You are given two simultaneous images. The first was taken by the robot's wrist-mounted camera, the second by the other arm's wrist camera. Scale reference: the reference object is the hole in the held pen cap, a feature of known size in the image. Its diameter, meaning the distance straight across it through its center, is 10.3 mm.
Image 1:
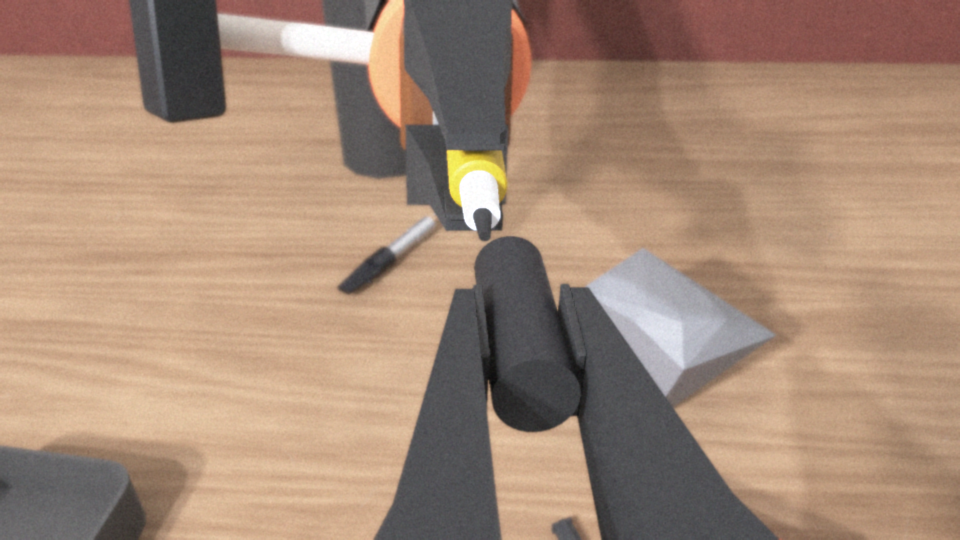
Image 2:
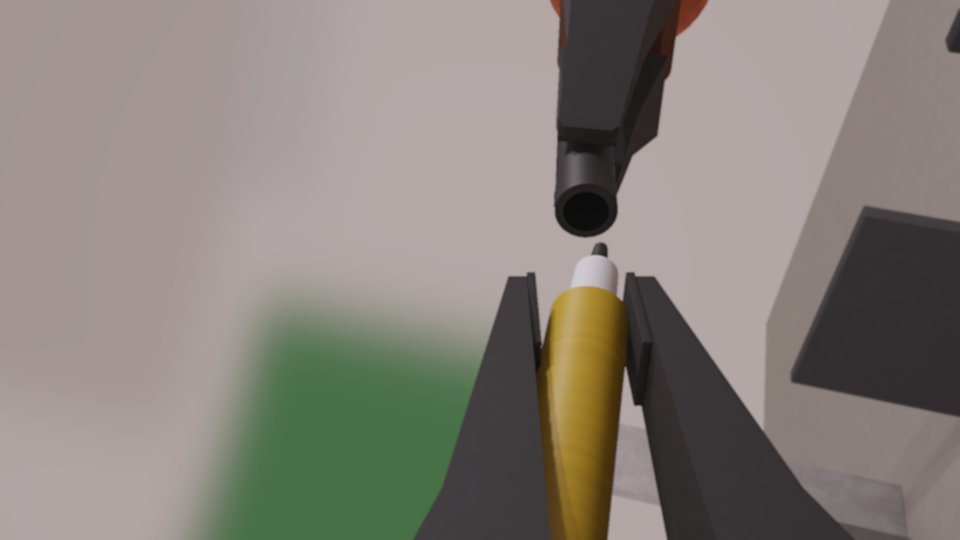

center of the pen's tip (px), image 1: [484, 236]
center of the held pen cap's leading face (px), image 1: [508, 266]
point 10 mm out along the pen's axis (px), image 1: [487, 261]
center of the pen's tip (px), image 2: [600, 247]
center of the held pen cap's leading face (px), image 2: [586, 211]
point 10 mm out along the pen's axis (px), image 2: [605, 222]
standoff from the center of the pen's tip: 1.91 cm
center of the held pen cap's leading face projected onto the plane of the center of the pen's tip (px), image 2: [576, 259]
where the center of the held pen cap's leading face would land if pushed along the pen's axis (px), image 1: [500, 218]
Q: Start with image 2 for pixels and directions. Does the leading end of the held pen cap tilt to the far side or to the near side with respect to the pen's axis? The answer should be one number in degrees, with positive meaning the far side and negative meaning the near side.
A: -0.7
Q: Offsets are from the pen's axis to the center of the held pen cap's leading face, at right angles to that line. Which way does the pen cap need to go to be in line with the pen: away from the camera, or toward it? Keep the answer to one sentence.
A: It needs to go toward the camera.
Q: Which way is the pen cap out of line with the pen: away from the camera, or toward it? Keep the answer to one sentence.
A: It is out of line away from the camera.
